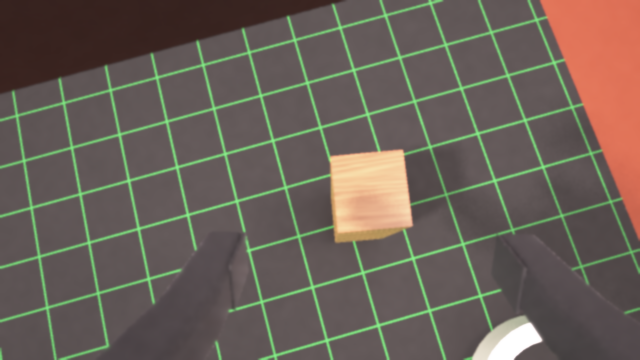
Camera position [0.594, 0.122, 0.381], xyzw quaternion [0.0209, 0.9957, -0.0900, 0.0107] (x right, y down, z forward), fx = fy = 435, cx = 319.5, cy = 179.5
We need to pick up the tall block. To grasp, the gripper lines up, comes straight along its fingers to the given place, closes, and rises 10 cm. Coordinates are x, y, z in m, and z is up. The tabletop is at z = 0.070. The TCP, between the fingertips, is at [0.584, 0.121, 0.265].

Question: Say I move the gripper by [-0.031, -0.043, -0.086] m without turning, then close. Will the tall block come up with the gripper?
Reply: No

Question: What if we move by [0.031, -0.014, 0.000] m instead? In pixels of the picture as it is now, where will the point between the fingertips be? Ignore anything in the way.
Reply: [251, 204]

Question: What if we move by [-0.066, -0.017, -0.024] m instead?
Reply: [567, 191]
